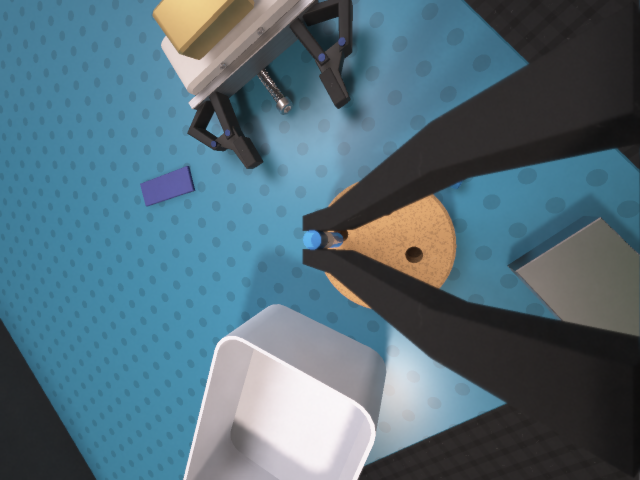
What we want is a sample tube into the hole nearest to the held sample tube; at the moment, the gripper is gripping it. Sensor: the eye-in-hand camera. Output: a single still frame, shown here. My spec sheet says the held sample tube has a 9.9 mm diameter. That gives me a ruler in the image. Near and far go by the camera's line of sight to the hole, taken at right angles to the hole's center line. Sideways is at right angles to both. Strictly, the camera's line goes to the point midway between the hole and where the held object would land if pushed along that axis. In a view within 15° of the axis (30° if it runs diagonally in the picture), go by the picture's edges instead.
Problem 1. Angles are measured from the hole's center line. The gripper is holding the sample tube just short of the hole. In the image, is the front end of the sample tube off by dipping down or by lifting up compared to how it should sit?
down
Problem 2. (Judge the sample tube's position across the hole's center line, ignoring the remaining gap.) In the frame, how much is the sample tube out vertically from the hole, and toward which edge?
2.3 mm, toward the bottom edge
